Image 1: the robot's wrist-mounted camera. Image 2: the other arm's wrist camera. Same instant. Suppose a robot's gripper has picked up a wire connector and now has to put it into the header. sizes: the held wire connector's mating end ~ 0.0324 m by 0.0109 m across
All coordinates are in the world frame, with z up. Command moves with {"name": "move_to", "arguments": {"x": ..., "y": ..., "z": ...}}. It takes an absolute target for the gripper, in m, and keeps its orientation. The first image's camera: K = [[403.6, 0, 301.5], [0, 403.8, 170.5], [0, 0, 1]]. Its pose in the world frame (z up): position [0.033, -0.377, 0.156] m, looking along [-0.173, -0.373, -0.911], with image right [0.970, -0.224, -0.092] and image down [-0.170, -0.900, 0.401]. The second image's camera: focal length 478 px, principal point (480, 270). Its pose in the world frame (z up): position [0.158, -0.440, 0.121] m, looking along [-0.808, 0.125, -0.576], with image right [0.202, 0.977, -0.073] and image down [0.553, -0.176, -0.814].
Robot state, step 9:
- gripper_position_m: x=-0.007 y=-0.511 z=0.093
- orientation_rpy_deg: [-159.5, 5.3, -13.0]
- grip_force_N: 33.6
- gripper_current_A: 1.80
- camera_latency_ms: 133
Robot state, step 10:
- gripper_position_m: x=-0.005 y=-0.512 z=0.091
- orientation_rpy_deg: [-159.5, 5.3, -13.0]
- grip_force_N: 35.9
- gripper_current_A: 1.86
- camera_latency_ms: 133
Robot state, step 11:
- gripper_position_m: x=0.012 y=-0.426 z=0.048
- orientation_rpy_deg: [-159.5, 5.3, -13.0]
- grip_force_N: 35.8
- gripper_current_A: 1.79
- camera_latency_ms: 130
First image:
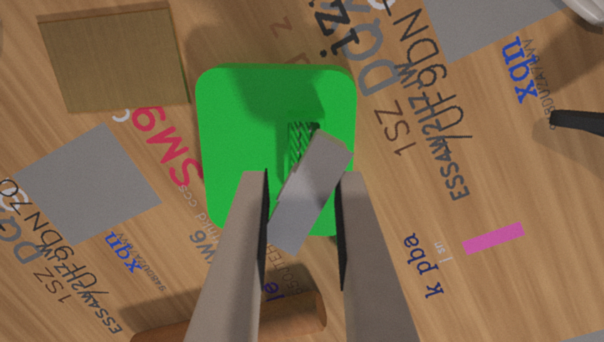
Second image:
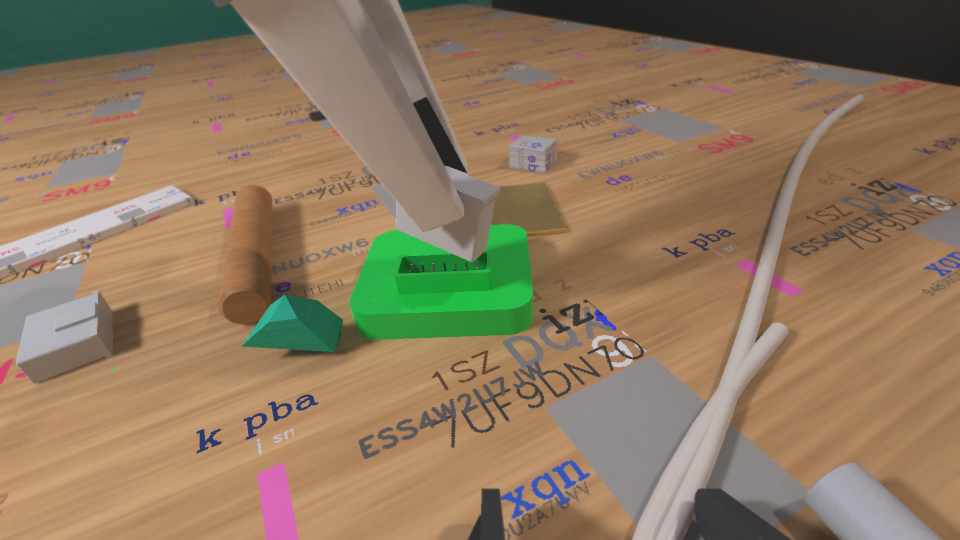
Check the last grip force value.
35.8 N
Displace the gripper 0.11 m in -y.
{"name": "move_to", "arguments": {"x": 0.012, "y": -0.536, "z": 0.048}}
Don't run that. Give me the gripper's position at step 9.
x=-0.007 y=-0.511 z=0.093
